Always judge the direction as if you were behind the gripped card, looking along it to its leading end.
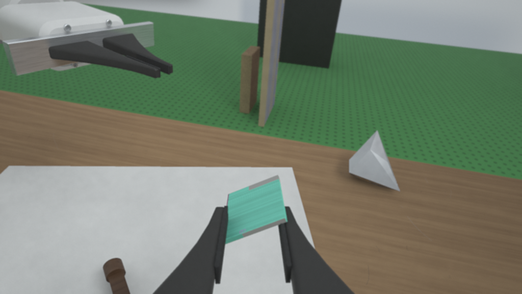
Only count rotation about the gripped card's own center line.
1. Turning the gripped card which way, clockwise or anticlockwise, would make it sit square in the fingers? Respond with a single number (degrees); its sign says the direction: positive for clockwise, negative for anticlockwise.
23
